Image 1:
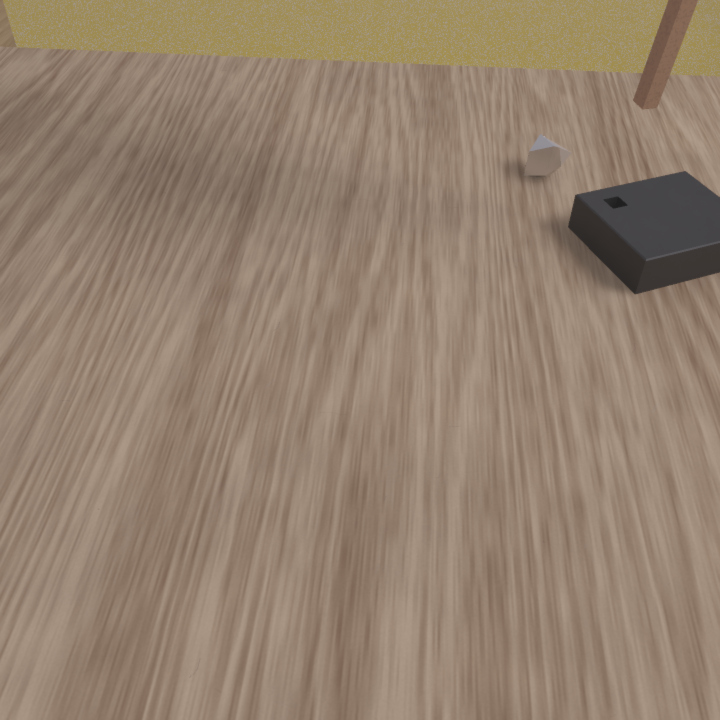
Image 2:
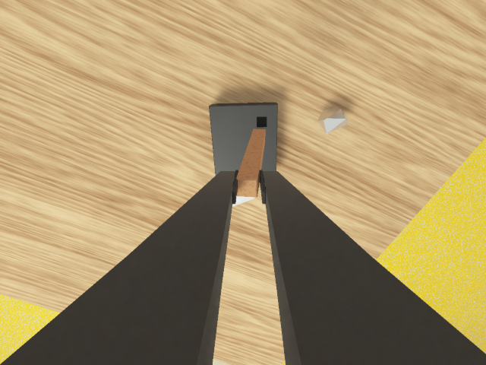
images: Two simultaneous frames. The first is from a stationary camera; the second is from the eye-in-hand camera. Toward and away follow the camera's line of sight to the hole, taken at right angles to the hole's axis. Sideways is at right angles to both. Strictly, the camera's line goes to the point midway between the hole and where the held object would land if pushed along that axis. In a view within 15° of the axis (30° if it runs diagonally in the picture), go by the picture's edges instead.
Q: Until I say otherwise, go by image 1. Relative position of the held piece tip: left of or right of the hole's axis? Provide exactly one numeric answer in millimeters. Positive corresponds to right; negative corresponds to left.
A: +1.1

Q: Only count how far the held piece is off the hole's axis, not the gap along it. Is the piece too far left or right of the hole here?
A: right

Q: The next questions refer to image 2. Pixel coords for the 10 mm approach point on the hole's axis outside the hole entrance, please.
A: (261, 124)

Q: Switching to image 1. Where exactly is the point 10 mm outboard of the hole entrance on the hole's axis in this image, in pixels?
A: (620, 184)

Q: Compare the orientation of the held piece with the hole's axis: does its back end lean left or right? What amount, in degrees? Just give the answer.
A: Right, 4.7°

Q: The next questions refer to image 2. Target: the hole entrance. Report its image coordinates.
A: (261, 122)

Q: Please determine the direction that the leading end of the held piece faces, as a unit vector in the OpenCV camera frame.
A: [0.10, -0.45, 0.89]

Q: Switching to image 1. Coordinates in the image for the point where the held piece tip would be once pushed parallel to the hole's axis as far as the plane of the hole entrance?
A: (617, 204)

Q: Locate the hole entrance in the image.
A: (615, 202)

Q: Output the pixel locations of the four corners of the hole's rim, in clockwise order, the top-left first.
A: (602, 199), (618, 196), (628, 205), (613, 208)

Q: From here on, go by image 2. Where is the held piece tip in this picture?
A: (259, 134)

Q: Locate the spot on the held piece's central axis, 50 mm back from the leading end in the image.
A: (252, 165)

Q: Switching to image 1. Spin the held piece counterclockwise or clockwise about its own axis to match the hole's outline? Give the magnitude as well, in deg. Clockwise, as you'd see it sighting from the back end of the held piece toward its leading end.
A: Counterclockwise, 1.5°

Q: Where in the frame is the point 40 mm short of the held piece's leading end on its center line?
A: (678, 13)

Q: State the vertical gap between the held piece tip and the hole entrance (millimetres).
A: 51.6 mm

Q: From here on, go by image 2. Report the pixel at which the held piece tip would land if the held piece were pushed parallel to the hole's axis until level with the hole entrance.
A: (259, 121)

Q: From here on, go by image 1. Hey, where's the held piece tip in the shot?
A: (644, 104)

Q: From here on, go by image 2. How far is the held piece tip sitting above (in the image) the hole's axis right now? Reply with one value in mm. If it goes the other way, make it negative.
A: +0.4

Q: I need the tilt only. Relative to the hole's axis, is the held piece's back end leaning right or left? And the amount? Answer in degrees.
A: Left, 3.7°

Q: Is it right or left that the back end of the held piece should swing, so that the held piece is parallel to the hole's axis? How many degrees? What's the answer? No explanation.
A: Right, 3.7°
